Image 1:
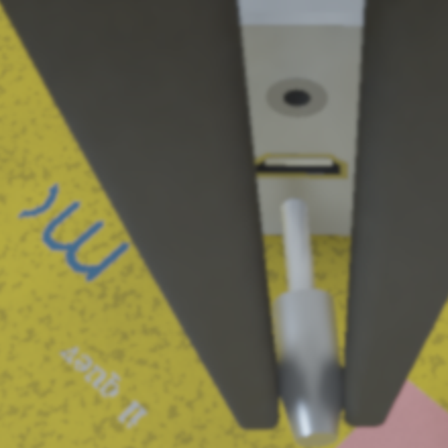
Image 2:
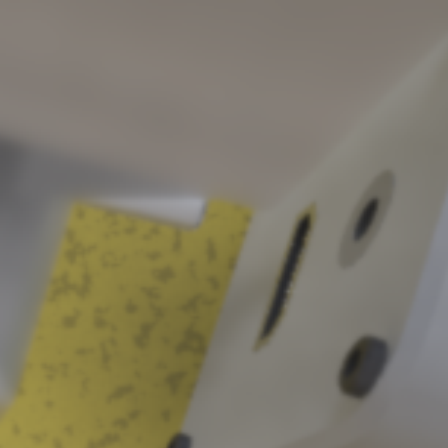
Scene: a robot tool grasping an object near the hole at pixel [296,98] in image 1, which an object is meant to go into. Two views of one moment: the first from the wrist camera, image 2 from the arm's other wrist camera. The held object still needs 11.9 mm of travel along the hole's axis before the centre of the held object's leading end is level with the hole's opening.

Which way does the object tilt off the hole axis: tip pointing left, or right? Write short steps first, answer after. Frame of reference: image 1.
Tip at (293, 203)
30 mm back along its center line: (310, 378)
If it were straight, that would be at (287, 378)
The difference has a component of 23.1 px right
At about 7.02 px/mm, that's 23.1 / 7.02 = 3.3 mm
Its rear end leans asin(3.3 / 30) = 6° that way, so its tip points left
Answer: Left
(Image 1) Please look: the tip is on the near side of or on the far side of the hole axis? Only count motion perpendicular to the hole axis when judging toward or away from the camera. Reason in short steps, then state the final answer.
Image 1: tip at (293, 203), hole at (296, 98)
Image 2: tip at (201, 213), hole at (366, 219)
Let g be the gap along the axis, d the offset away from image 1's camera, and s the offset to the right in image 1
s ≈ 0.1 mm
In image 1 it looks 16.6 mm out along the axis: 0.76 g + 0.65 d = 16.6
In image 2 it looks 14.5 mm out along the axis: 0.96 g + 0.26 d - 0.11 s = 14.5
Solving: g = 12.0 mm, d = 11.5 mm
Answer: Far side
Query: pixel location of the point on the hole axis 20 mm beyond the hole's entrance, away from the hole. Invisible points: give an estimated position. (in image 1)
(292, 204)
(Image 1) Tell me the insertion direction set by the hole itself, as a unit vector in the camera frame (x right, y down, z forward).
[0.02, -0.92, 0.40]
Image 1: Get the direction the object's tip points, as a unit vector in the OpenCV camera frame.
[-0.09, -0.91, 0.40]
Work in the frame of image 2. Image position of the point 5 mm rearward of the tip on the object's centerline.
(153, 202)
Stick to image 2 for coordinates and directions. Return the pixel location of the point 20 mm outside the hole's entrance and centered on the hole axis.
(159, 147)
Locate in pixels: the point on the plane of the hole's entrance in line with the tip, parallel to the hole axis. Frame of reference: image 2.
(314, 253)
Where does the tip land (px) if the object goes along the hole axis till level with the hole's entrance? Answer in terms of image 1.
(295, 143)
